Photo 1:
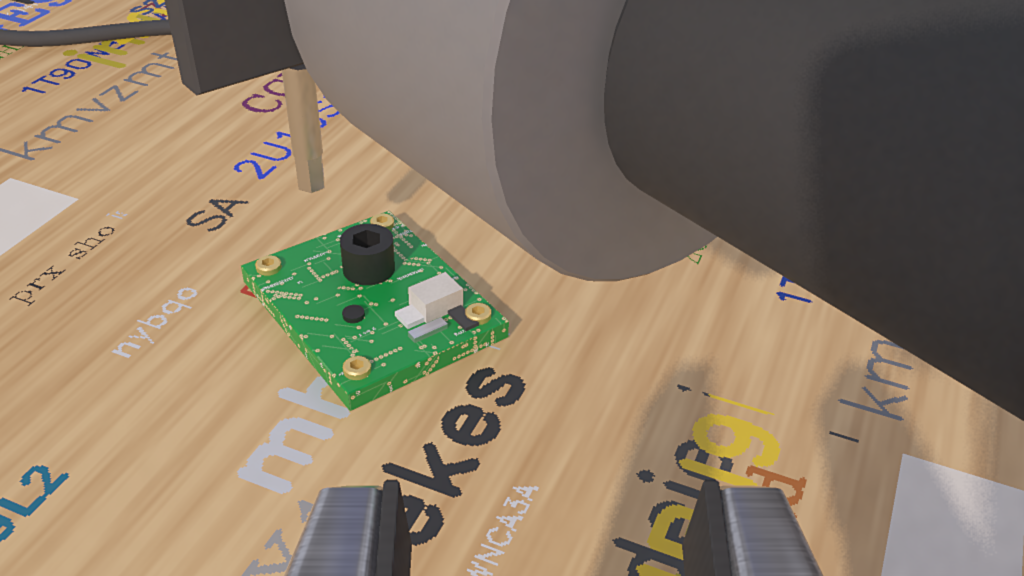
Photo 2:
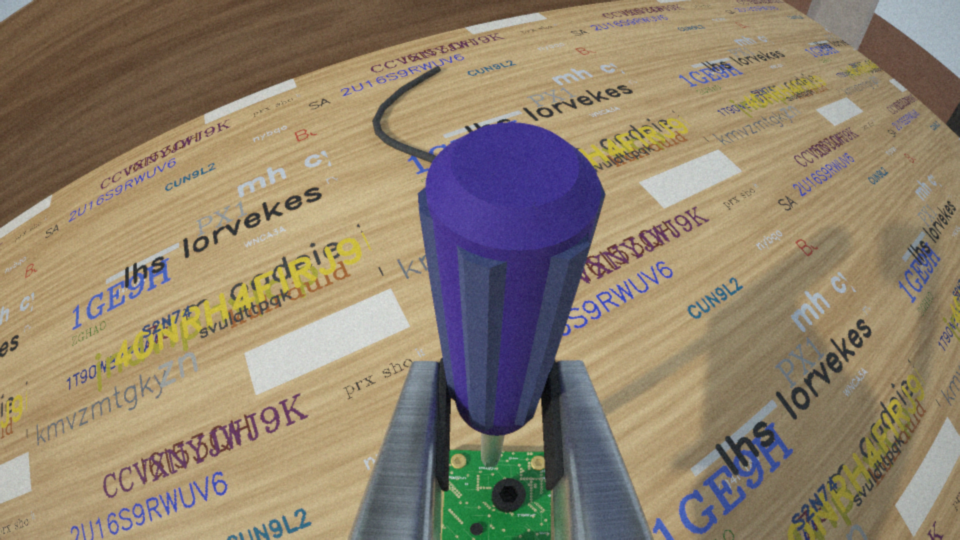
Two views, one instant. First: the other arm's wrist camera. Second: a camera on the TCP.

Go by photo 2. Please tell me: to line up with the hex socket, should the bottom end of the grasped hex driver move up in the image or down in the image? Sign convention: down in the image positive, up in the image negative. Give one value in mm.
+12

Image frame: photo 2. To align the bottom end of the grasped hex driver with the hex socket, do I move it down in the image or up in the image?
Down

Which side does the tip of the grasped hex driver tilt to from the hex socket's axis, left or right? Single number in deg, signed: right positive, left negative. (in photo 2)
0

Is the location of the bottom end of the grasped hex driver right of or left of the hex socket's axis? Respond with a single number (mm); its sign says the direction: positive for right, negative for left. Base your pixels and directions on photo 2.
-8

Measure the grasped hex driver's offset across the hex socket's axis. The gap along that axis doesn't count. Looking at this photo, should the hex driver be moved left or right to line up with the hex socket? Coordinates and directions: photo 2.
It should be moved right.

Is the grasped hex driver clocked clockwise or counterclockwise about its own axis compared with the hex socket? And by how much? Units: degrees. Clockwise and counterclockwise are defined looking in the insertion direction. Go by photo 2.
Counterclockwise, 2 degrees
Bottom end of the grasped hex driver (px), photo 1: [311, 186]
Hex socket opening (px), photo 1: [366, 238]
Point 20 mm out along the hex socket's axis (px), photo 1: [361, 173]
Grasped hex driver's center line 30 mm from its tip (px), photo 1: [298, 78]
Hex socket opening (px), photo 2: [508, 494]
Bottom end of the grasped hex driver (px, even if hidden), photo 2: [490, 459]
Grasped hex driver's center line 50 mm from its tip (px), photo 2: [493, 423]
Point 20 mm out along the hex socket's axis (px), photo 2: [512, 487]
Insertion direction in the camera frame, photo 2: [0.00, 0.57, 0.82]
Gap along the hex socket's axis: 13 mm
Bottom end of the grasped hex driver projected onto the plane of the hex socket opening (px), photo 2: [489, 465]
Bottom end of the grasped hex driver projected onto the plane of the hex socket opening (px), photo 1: [316, 226]
